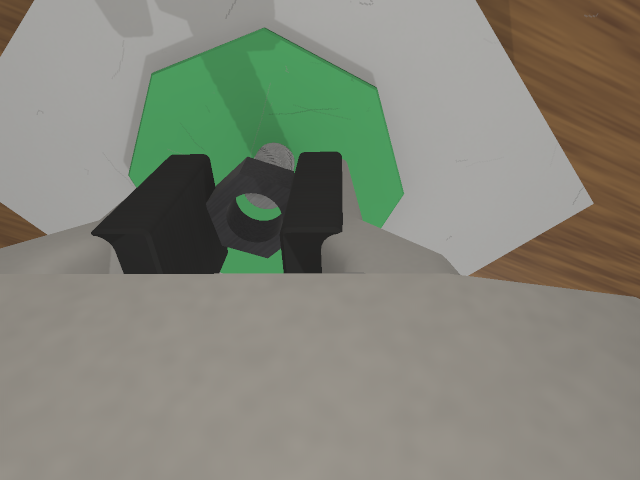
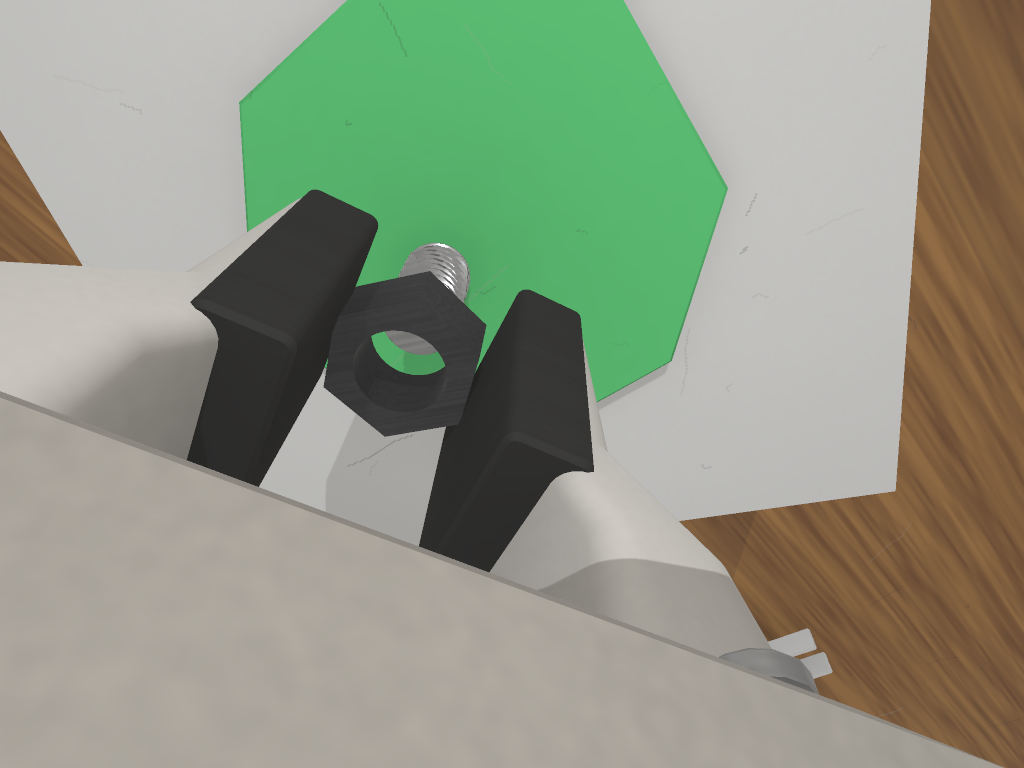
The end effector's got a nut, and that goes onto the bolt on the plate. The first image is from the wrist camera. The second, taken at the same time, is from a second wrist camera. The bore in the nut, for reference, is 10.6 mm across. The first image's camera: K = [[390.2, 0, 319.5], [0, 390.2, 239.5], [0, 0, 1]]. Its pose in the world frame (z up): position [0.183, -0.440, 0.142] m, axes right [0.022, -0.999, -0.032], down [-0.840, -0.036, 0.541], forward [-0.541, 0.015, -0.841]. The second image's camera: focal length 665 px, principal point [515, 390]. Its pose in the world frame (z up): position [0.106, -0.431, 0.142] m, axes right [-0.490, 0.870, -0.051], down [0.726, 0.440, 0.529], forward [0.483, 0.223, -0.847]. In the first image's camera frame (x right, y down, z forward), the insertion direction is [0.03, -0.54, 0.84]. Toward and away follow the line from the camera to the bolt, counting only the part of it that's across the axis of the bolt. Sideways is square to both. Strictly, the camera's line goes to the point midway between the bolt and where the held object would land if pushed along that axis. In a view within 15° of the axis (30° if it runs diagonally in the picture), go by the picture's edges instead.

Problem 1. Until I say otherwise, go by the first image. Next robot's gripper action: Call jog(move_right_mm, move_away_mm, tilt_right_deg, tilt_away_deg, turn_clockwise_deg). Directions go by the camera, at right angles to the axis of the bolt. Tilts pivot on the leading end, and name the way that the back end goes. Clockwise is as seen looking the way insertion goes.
jog(0.2, -0.1, 0, 0, 0)
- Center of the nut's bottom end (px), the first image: [261, 198]
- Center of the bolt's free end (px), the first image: [265, 189]
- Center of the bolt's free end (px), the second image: [418, 322]
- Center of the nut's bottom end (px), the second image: [414, 338]
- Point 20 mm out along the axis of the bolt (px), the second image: [384, 409]
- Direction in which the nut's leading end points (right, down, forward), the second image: [0.06, -0.53, 0.85]
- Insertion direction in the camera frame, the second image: [0.05, -0.53, 0.85]
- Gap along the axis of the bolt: 4.0 mm
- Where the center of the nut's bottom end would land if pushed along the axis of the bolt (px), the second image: [419, 323]
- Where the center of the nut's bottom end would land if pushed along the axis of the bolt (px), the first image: [264, 189]
